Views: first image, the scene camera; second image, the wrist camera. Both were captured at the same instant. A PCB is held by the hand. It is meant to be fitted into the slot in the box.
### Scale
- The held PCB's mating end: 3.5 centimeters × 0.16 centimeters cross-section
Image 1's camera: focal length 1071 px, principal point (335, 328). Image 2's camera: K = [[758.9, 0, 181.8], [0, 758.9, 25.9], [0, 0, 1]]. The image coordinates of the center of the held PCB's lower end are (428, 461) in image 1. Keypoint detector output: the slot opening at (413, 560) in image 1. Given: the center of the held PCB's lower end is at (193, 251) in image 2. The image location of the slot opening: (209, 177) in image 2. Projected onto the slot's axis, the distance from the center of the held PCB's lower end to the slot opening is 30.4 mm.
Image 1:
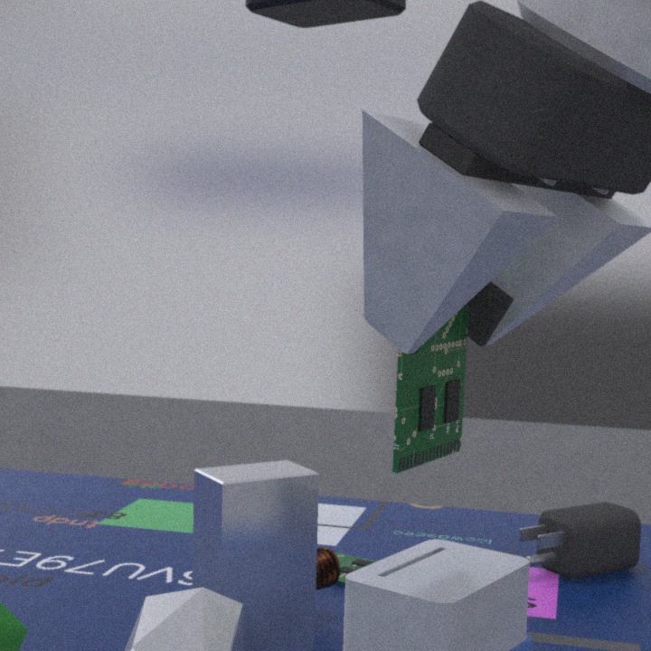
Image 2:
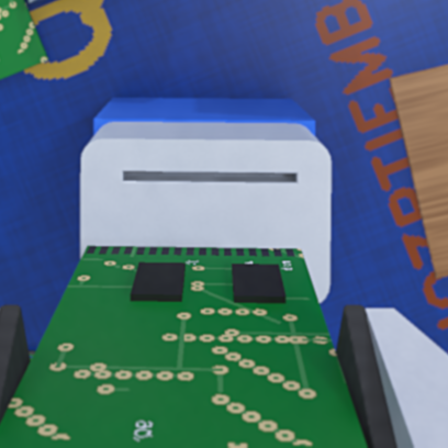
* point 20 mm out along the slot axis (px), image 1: (416, 492)
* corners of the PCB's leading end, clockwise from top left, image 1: (392, 472), (456, 450), (460, 450), (397, 473)
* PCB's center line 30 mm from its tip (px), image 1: (433, 355)
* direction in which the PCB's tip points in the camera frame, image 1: [-0.04, 0.99, 0.13]
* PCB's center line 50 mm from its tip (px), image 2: (179, 429)
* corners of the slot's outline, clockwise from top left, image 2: (122, 171), (297, 173), (297, 183), (122, 181)
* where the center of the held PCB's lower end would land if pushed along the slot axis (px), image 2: (193, 203)
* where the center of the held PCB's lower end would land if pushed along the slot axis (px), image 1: (424, 567)

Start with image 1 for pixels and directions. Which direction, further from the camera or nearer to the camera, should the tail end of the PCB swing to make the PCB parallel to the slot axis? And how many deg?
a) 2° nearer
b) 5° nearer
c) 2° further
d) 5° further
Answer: c

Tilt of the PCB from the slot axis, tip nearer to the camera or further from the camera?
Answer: further

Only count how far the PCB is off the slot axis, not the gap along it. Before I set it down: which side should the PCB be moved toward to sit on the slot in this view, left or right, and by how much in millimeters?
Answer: Left, 3 millimeters

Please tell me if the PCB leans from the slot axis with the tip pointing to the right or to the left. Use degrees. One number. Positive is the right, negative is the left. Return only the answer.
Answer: -1

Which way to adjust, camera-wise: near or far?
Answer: Far.
